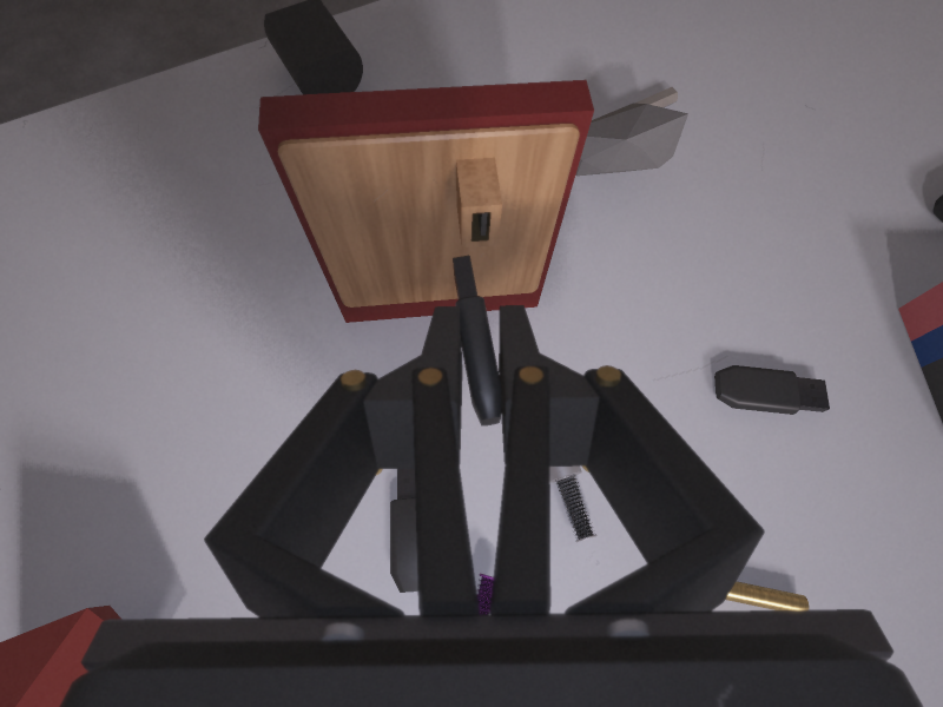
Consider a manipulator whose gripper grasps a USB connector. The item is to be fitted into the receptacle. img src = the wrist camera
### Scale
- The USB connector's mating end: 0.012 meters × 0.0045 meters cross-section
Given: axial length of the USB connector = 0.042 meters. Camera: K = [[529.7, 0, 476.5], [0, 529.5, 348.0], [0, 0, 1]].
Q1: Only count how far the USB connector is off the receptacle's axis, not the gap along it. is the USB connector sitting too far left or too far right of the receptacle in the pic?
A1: too far left
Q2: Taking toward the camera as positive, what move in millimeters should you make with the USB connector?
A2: 5.1 mm
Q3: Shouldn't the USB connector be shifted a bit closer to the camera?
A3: Yes
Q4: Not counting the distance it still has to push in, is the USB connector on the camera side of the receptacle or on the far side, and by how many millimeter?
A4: On the far side, 5.1 mm.
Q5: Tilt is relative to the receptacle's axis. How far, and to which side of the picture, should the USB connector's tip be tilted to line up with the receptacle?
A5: 4° to the right
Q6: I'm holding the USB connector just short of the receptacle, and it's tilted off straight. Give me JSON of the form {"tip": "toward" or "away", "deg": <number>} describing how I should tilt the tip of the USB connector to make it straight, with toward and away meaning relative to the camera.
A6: {"tip": "away", "deg": 6}
